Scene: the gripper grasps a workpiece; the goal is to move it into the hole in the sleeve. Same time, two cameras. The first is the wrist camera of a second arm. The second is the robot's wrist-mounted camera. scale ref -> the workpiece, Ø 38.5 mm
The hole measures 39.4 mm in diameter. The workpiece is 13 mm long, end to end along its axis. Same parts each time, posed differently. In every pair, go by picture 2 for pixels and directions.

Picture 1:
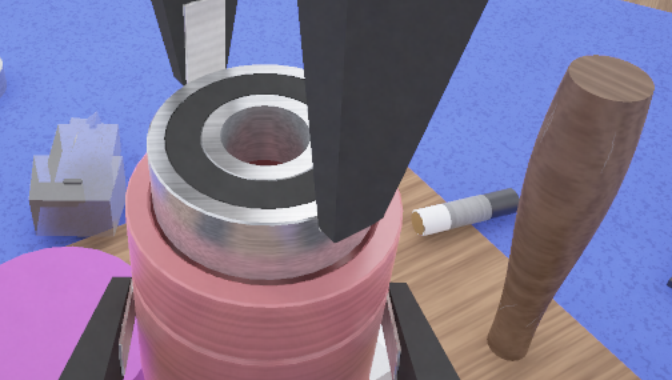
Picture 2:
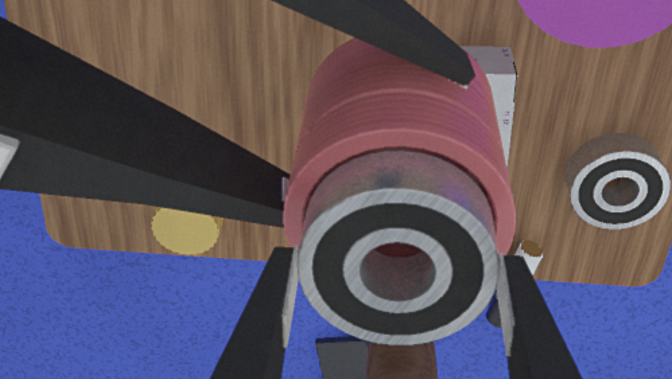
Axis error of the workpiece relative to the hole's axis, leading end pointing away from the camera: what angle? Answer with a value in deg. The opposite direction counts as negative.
2
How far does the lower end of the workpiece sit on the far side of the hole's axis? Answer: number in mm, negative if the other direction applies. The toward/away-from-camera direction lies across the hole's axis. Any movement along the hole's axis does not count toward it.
0.1
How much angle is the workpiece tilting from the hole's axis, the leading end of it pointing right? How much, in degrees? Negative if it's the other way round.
1
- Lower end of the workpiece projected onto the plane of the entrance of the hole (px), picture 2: [398, 226]

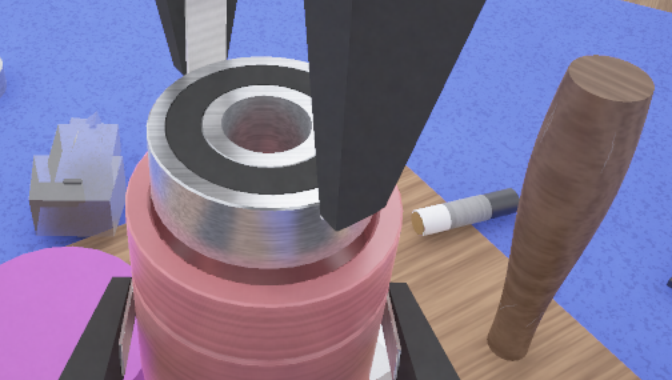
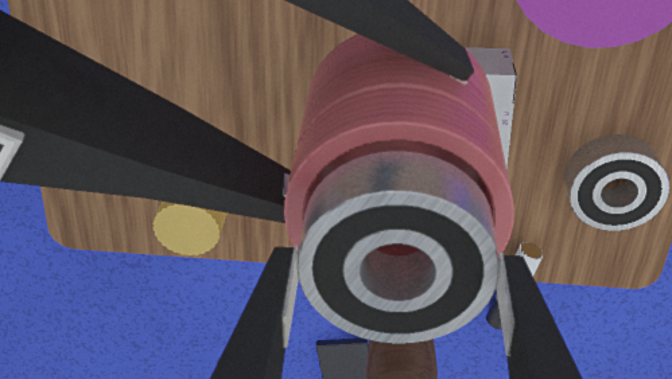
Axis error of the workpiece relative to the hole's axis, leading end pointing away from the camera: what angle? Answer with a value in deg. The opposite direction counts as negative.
0
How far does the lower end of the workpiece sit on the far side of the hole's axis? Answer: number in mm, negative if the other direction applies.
-0.2
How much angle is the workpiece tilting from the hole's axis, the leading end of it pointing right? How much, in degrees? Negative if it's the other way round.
0
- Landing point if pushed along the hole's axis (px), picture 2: [398, 218]

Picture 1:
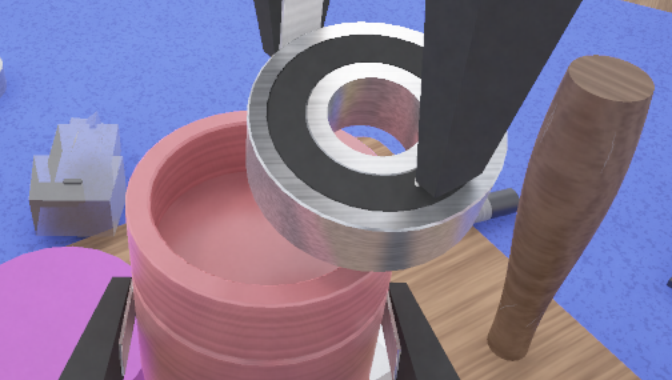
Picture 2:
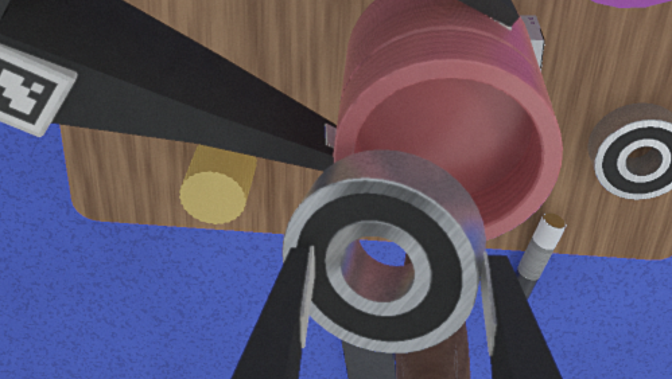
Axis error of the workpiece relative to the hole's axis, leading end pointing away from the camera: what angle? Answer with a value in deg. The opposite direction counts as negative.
10
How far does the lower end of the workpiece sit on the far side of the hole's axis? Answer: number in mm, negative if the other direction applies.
10.8
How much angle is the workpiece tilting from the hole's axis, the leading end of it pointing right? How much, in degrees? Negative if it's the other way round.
12
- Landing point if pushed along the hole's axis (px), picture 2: [392, 203]

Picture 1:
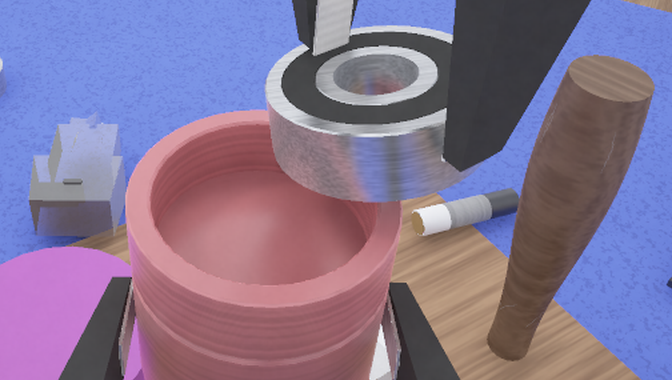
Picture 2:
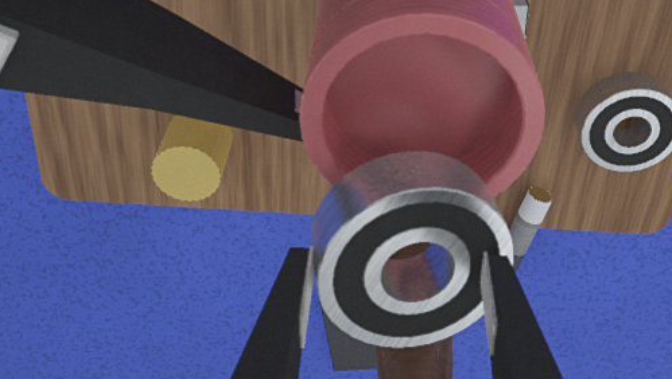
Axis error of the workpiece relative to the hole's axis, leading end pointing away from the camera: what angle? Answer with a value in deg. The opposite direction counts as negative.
3
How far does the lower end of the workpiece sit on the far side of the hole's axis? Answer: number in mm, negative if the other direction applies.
22.7
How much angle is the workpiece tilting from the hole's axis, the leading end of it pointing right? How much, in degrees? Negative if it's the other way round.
-12
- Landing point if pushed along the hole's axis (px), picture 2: [403, 214]

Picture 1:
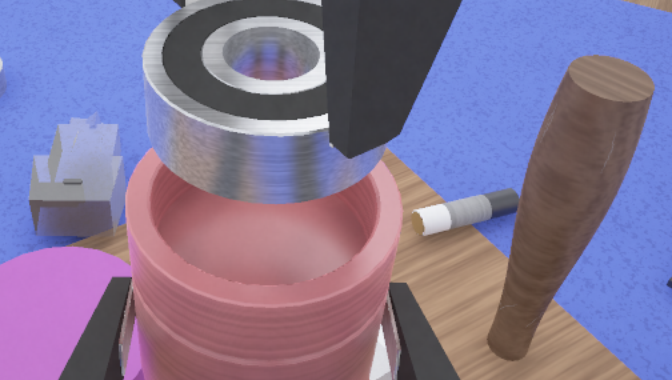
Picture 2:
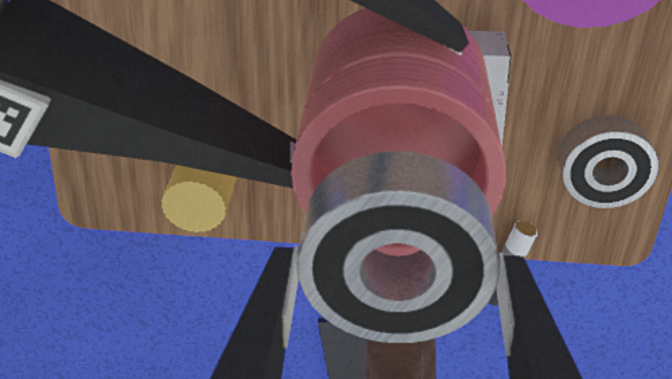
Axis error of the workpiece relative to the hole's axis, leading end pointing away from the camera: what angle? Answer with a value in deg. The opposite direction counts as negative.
0
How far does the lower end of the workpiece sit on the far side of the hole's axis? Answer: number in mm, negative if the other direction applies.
0.0
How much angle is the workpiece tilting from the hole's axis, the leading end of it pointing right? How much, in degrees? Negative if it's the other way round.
0
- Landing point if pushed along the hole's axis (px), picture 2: [398, 179]

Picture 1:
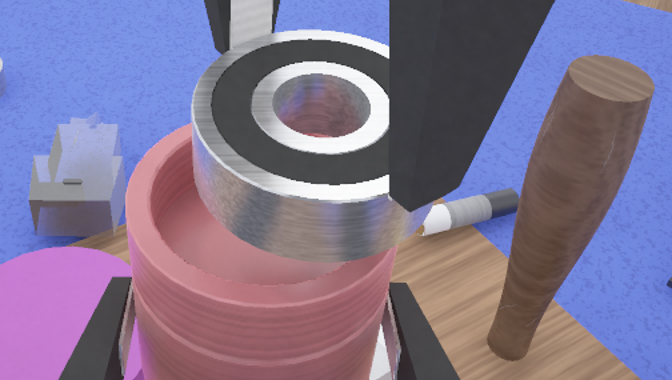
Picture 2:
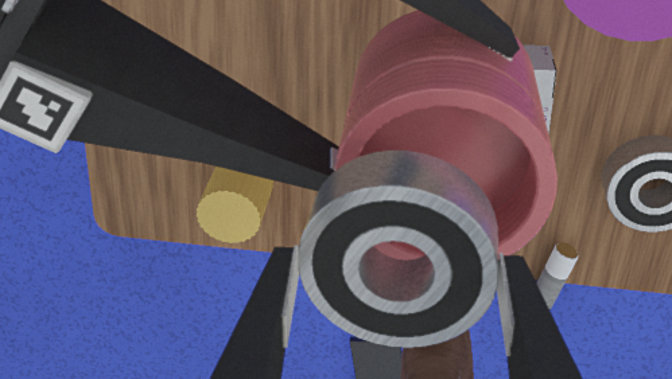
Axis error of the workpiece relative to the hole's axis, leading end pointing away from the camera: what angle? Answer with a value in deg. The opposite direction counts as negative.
2
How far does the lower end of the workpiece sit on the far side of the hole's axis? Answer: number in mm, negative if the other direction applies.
3.4
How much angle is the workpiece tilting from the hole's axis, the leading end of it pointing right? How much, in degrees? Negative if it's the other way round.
3
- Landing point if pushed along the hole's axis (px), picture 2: [405, 197]
